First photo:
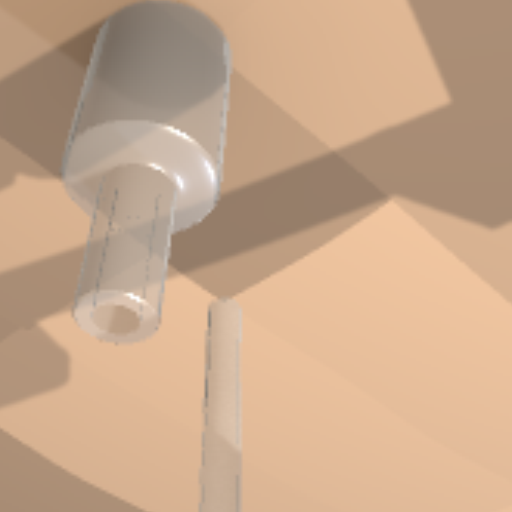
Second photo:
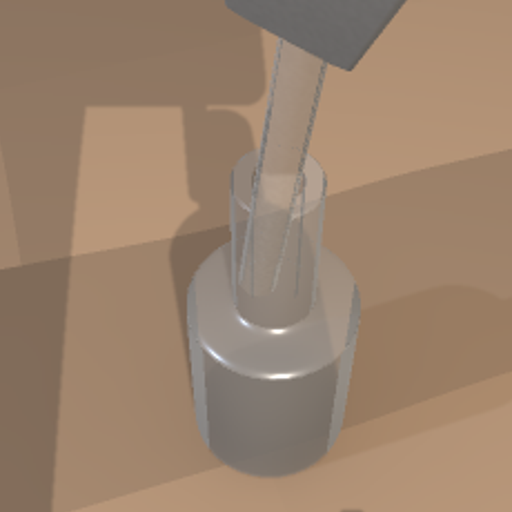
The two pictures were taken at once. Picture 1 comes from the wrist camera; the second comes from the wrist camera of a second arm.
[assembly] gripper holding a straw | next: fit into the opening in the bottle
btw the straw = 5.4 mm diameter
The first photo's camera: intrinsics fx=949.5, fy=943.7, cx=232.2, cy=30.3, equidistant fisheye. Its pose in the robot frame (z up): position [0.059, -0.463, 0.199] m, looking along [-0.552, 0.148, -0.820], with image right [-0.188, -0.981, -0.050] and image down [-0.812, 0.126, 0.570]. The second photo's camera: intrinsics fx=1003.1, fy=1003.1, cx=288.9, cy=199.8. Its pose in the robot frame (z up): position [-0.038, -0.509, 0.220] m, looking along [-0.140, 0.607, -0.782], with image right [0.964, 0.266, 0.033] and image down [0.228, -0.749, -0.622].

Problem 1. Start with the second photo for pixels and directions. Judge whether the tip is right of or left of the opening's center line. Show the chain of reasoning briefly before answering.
Tip at [258, 279], opening at [278, 179]
Gap along the axis ≈ 1.4 mm
Pushed straight in, it lands at [258, 285]
Its miss has a component of 17.5 px left
Scale that way ≈ 6.88 px/mm
Offset = 17.5 / 6.88 = 2.5 mm
Answer: left

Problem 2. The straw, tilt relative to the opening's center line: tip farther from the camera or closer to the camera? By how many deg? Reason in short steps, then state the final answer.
If it were straight, the straw would be seen about 34° from end-on
It's seen about 29° from end-on
Its tail end leans 34 - 29 = 5° closer to the camera, so its tip points farther from the camera
Answer: farther, 5°

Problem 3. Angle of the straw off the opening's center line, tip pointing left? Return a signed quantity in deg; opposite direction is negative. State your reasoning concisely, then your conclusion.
Tip at [258, 279]
30 mm back along its center line: [283, 152]
If it were straight, that would be at [260, 133]
The difference has a component of 23.4 px right
At about 8.75 px/mm, that's 23.4 / 8.75 = 2.7 mm
Its tail end leans asin(2.7 / 30) = 5° that way, so its tip points left
Answer: 5

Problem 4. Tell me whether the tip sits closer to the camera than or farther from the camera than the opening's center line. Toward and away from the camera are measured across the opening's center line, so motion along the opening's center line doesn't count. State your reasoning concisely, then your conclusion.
The second photo: tip at [258, 279], opening at [278, 179]
The first photo: tip at [224, 309], opening at [115, 319]
Let g be the gap along the axis, d the offset away from the second photo's camera, and s the offset to the right in the second photo
s ≈ -2.5 mm
In the second photo it looks -13.9 mm out along the axis: 0.64 g + 0.77 d + 0.01 s = -13.9
In the first photo it looks 16.9 mm across the axis (right is positive): -0.8 d - 0.6 s = 16.9
Solving: g = 1.5 mm, d = -19.2 mm
Answer: closer

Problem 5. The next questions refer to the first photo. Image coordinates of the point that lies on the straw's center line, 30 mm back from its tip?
[220, 459]

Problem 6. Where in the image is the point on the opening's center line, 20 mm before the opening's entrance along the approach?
[98, 418]

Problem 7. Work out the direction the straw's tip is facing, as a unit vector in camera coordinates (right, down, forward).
[0.01, -0.47, 0.88]

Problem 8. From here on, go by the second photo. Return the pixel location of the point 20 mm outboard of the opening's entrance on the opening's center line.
[282, 85]

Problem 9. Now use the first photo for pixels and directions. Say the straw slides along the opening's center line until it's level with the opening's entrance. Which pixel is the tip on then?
[225, 303]
